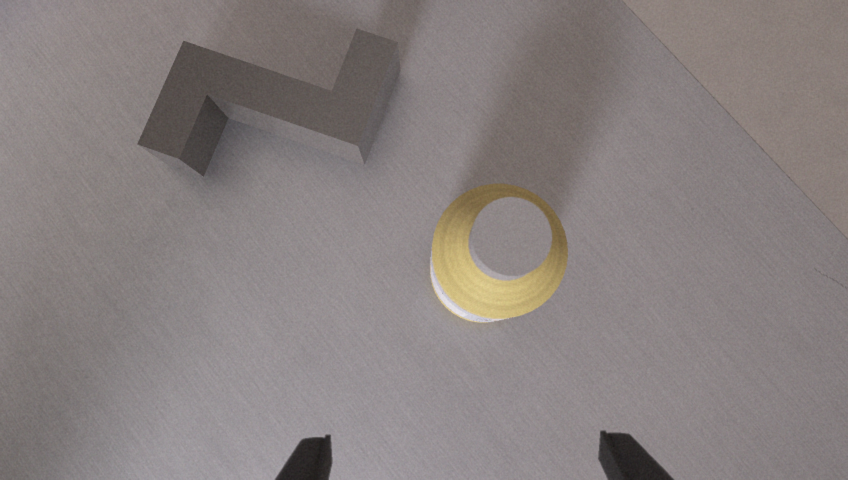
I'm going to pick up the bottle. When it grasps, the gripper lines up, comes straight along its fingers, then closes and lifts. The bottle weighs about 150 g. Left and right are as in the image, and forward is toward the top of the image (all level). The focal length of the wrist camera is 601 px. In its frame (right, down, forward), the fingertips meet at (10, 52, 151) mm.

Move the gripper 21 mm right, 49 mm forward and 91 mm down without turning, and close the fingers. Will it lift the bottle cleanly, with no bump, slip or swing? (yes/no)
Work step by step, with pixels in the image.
Open fingertips: (418, 282) and (580, 280)
Their height above the table: 70 mm
Way in: clear.
The fingers overlap it by 20 mm from their tips.
Width at the pads: 51 mm
Once gripped, the pads press on it about 20° from head-on.
Weight: about 150 g
Center of mass: (491, 259)
The pads can hold that.
Answer: yes

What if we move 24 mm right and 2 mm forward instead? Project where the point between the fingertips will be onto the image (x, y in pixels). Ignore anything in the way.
(560, 439)

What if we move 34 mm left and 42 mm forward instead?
(333, 278)
